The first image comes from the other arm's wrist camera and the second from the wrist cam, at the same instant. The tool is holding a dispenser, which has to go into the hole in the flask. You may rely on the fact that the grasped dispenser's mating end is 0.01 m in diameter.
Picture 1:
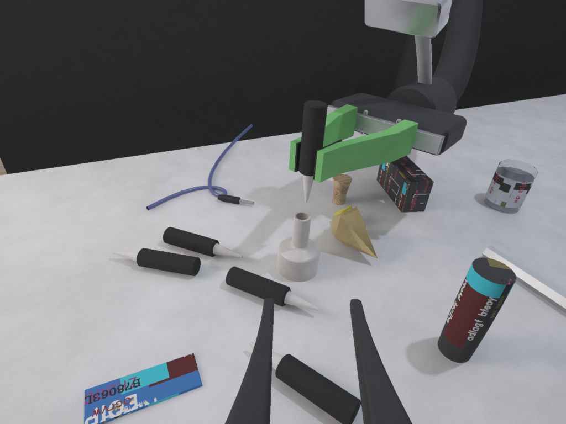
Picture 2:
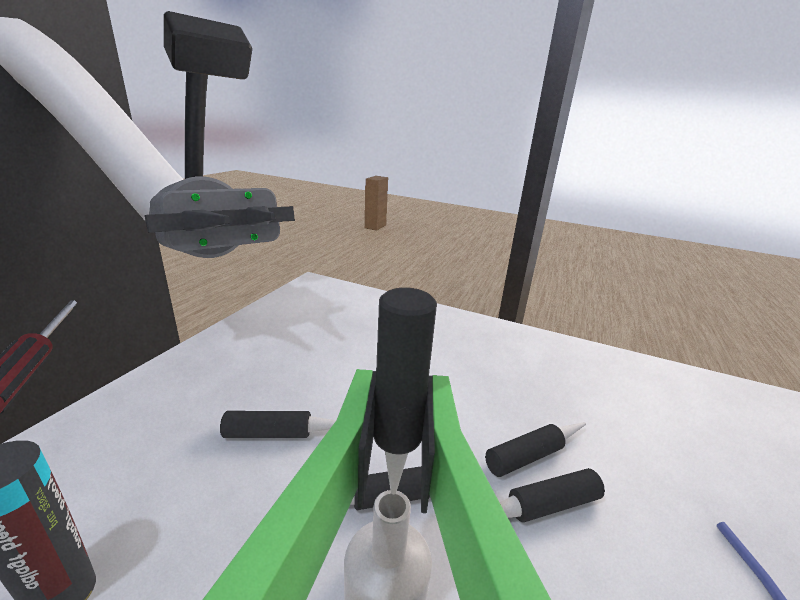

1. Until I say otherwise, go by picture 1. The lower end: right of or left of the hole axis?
right
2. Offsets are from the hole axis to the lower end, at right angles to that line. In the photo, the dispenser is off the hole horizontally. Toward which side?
The right side
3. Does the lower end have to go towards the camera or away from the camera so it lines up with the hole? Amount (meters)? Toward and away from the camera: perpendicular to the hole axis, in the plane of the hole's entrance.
towards, 0.0027 m
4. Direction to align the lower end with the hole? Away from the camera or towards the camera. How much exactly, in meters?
towards, 0.0027 m
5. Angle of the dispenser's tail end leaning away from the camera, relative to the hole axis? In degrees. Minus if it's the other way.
0
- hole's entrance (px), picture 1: [302, 216]
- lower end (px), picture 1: [306, 202]
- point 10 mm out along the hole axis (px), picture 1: [303, 205]
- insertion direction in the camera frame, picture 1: [-0.05, 0.84, 0.54]
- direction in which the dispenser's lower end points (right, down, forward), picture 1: [-0.05, 0.84, 0.54]
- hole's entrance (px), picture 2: [392, 505]
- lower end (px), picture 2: [393, 491]
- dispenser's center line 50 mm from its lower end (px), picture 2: [401, 381]
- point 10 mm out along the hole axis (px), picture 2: [393, 487]
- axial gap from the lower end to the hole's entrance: 0.0120 m
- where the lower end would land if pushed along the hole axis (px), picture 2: [391, 513]
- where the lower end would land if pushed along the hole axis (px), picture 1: [304, 214]
